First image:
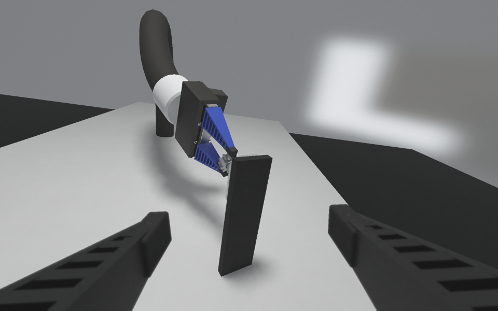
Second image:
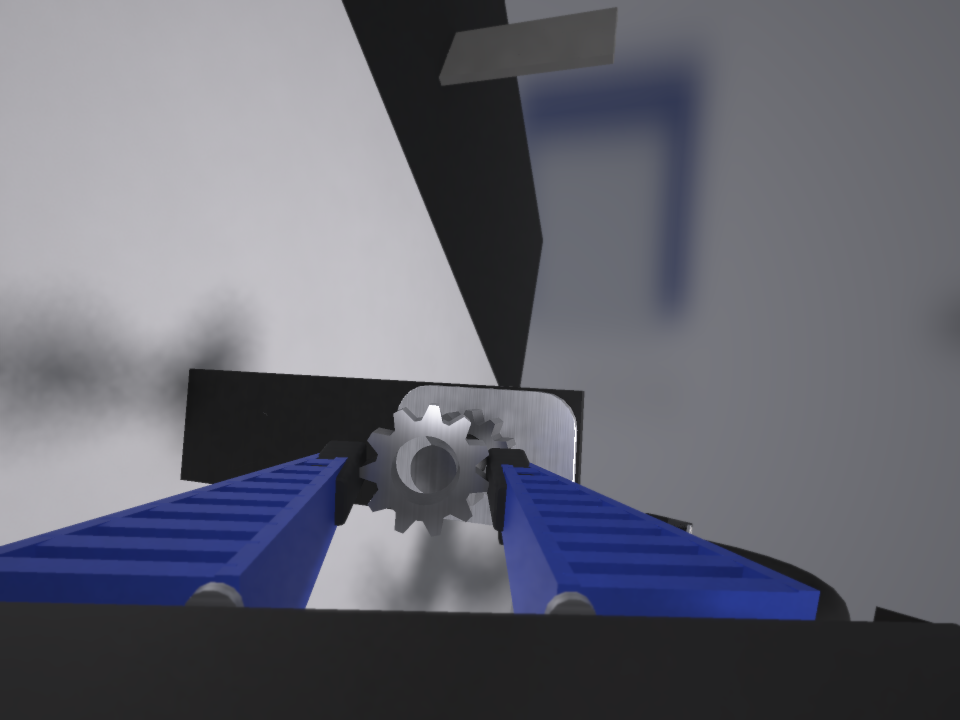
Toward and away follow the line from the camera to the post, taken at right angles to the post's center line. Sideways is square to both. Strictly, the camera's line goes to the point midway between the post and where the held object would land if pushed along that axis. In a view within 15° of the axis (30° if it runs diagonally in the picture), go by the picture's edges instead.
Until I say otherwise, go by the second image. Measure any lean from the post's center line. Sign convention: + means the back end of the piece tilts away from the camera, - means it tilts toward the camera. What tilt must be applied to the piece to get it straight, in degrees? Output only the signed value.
+19
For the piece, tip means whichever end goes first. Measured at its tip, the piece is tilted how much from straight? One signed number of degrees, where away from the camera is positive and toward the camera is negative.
+19°
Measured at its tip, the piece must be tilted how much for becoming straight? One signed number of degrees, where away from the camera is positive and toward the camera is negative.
-19°
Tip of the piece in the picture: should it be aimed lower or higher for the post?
lower
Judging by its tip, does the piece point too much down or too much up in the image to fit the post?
up
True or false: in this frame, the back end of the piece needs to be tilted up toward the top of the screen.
True
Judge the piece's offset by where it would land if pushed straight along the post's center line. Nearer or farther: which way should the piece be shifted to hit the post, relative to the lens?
Farther
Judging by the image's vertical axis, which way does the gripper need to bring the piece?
Down
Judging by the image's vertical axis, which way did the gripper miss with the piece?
Up
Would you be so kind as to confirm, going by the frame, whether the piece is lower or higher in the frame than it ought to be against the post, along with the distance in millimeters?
Higher, 2.5 mm
